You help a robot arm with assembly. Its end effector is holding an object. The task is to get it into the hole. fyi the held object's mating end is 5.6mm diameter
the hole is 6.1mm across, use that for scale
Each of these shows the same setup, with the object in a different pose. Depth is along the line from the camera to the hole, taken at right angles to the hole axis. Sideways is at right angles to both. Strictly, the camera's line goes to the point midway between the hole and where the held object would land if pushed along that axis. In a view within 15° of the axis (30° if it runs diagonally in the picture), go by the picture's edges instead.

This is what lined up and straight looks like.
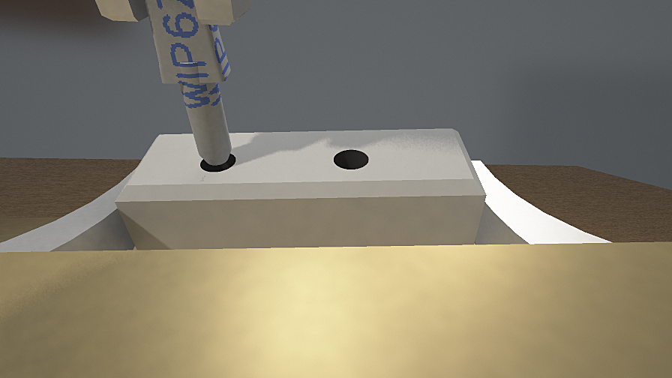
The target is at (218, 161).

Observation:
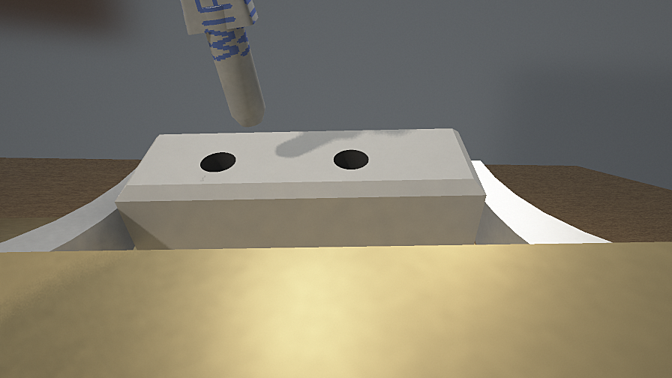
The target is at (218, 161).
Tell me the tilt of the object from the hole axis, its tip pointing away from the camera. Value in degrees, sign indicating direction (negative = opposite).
-5
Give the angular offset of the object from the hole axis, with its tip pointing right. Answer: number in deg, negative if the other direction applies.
+6
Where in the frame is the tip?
(251, 121)
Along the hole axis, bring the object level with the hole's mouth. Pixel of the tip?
(258, 160)
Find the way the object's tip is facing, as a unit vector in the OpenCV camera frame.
[0.14, 0.80, 0.58]

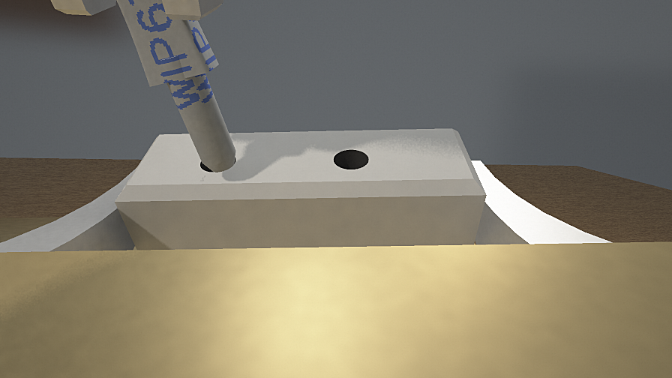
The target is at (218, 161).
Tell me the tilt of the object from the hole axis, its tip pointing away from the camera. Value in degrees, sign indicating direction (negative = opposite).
-12
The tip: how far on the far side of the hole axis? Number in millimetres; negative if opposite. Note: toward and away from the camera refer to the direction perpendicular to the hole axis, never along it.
-5.3
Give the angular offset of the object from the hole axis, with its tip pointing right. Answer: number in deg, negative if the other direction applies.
+9
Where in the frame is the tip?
(223, 166)
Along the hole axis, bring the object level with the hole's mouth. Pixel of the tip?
(226, 178)
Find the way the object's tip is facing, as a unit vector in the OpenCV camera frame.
[0.24, 0.85, 0.48]

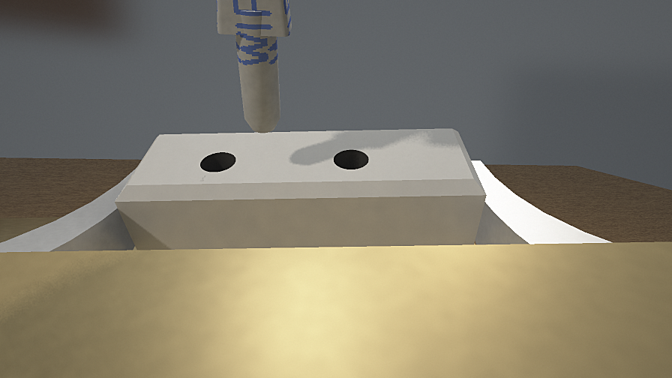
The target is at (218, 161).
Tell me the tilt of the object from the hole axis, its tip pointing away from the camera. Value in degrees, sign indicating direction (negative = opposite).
+2
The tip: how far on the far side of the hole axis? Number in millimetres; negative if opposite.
-4.7
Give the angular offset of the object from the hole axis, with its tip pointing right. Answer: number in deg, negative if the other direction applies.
-3
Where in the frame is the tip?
(263, 127)
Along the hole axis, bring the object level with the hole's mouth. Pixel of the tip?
(269, 168)
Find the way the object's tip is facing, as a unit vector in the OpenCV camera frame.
[-0.04, 0.78, 0.63]

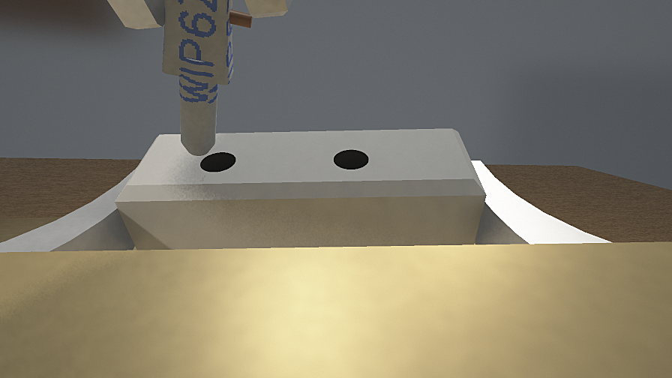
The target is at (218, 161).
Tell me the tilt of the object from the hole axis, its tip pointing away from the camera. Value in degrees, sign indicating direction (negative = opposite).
+11
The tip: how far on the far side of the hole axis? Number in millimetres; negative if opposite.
+1.8
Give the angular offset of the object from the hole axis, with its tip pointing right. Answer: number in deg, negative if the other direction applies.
-12
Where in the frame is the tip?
(198, 148)
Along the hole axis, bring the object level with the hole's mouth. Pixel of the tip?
(201, 160)
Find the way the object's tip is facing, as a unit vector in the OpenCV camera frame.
[-0.23, 0.70, 0.68]

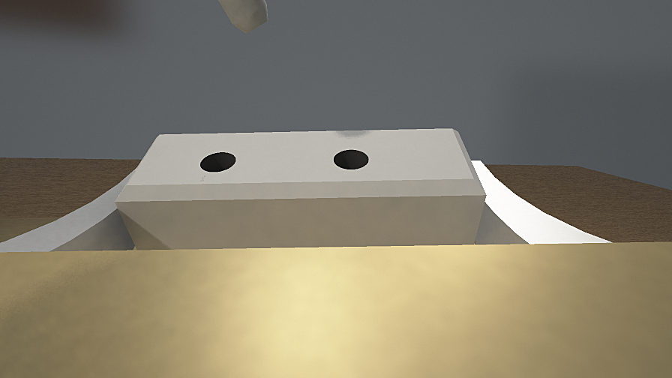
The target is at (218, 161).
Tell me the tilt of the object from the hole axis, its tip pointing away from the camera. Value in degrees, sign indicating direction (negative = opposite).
-18
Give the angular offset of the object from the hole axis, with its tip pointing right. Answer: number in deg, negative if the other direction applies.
+22
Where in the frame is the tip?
(257, 27)
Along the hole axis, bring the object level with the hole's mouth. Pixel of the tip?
(275, 158)
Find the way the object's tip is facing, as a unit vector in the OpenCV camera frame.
[0.46, 0.79, 0.41]

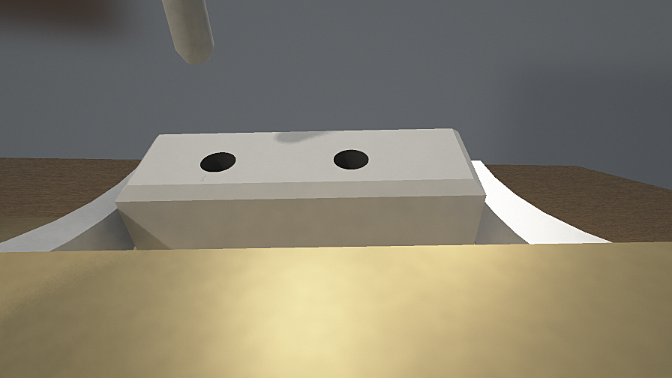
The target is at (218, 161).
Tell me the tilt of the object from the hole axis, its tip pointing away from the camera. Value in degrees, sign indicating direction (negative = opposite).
+2
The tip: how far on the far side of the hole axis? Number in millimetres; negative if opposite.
+1.1
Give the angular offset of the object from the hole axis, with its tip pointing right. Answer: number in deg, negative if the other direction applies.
0
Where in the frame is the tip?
(197, 59)
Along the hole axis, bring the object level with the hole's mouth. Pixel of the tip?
(221, 157)
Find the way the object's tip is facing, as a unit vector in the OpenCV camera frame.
[0.02, 0.77, 0.64]

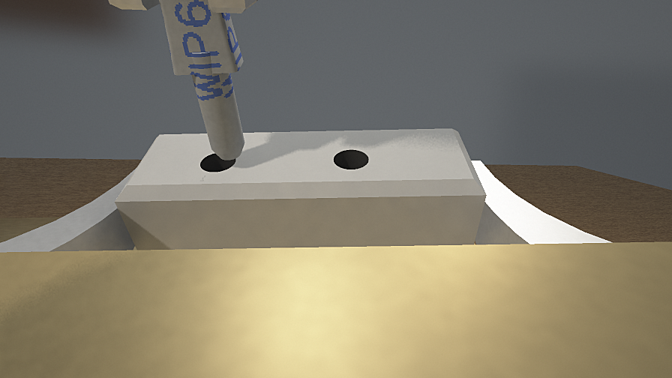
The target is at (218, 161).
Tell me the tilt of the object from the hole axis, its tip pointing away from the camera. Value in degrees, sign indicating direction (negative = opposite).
-2
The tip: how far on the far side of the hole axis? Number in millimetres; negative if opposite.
-1.5
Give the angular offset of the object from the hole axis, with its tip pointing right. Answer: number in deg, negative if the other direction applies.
+1
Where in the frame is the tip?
(230, 154)
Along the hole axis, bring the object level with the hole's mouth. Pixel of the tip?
(232, 164)
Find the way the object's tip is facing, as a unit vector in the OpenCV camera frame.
[0.05, 0.80, 0.60]
